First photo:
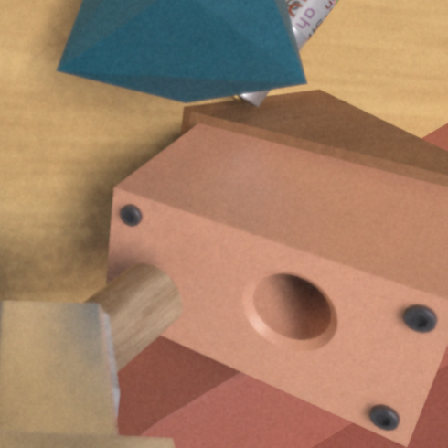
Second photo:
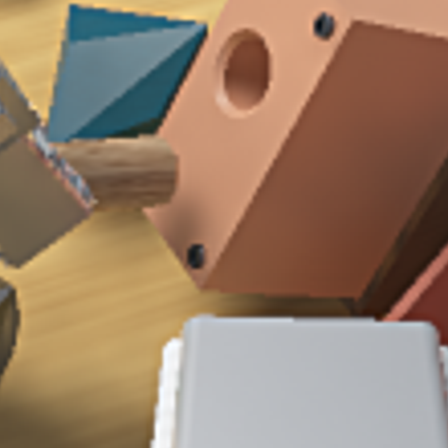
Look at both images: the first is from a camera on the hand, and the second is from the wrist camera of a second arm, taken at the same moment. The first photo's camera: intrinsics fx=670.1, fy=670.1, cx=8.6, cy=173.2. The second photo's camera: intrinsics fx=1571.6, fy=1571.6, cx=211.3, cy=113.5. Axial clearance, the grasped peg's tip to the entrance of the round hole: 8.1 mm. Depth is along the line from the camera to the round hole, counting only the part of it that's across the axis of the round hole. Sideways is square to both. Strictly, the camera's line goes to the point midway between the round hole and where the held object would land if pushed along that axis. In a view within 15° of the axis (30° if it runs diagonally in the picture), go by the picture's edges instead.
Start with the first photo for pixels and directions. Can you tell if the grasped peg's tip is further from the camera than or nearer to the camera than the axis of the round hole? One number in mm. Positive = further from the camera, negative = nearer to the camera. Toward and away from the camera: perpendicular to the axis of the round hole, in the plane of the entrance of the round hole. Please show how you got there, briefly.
The first photo: leading end at (158,289), round hole at (288,311)
The second photo: leading end at (164,170), round hole at (241,73)
Let g be the gap along the axis, d the offset away from the first photo's camera, and s the offset to the right in the first photo
s ≈ -24.2 mm
In the first photo it looks 11.2 mm out along the axis: 0.6 g + 0.79 d + 0.1 s = 11.2
In the second photo it looks 13.5 mm out along the axis: 0.77 g - 0.41 d - 0.48 s = 13.5
Solving: g = 8.3 mm, d = 11.0 mm
Answer: +11.0

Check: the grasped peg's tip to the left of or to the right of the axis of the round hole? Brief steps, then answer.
Leading end at (158,289), round hole at (288,311)
Gap along the axis ≈ 8.1 mm
Pushed straight in, it lands at (173,272)
Its miss has a component of 113.3 px to the left
Scale that way ≈ 4.67 px/mm
Offset = 113.3 / 4.67 = 24.3 mm
Answer: Left

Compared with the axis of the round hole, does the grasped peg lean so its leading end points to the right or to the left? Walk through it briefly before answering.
Leading end at (158,289)
10 mm back along its center line: (131,310)
If it were straight, that would be at (137,311)
The difference has a component of 5.2 px to the left
At about 4.67 px/mm, that's 5.2 / 4.67 = 1.1 mm
Its rear end leans asin(1.1 / 10) = 6° that way, so its leading end points to the right
Answer: Right

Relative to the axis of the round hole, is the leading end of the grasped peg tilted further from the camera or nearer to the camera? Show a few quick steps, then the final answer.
If it were straight, the grasped peg would be seen about 42° from end-on
It's seen about 49° from end-on
Its rear end leans 49 - 42 = 7° further from the camera, so its leading end points nearer to the camera
Answer: Nearer
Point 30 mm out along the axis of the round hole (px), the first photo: (235,393)
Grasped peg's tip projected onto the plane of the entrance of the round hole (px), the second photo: (193,173)

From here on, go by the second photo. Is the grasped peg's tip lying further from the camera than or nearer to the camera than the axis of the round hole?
Further

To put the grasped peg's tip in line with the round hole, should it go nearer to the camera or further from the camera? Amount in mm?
Nearer, 12.4 mm
